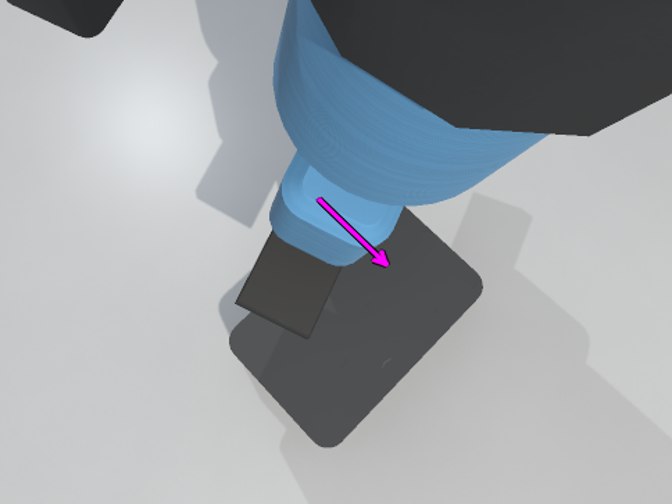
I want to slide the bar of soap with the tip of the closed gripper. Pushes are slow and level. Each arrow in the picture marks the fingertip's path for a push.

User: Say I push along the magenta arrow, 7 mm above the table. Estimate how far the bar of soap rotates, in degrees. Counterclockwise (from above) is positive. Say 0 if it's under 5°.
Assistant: -32
